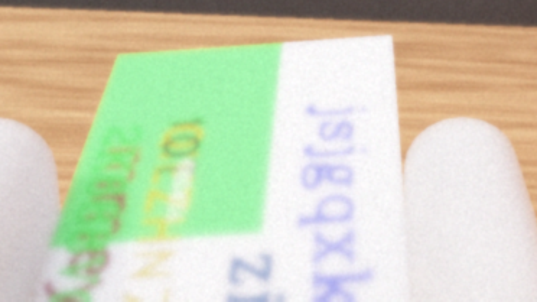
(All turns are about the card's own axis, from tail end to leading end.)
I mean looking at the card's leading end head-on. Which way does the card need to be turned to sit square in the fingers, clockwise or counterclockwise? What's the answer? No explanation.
counterclockwise
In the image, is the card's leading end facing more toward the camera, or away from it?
away
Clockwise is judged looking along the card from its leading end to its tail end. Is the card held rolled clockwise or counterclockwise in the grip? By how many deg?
4.5° clockwise
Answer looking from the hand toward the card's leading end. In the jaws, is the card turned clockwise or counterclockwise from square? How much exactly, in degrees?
4.5° counterclockwise
